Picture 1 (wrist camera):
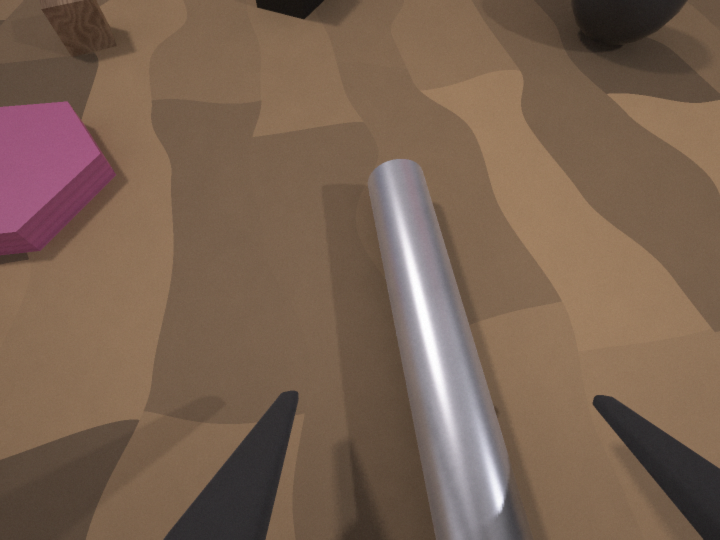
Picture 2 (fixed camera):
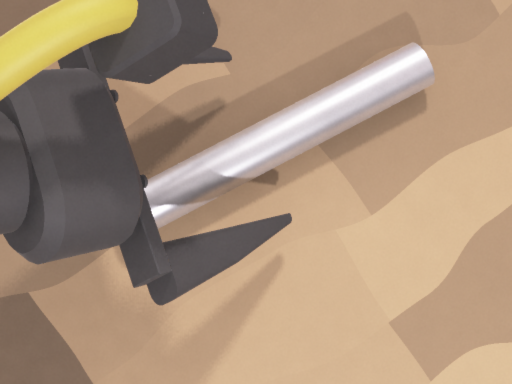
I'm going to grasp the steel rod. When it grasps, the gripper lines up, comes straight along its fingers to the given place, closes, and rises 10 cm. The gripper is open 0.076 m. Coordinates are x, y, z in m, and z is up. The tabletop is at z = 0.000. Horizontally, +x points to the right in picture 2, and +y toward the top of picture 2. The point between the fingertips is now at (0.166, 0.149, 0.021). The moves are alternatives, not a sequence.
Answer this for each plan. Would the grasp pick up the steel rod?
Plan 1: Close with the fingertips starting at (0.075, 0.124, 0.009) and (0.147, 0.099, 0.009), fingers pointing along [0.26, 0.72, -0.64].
No
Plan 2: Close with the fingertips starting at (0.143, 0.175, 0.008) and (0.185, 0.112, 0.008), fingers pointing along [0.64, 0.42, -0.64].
Yes
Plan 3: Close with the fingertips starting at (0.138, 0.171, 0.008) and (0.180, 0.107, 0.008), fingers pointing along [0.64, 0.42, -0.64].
Yes
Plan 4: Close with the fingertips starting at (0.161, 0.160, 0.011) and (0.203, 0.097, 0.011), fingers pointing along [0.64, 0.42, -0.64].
Yes
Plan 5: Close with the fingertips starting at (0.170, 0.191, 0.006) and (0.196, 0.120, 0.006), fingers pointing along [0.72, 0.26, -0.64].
Yes
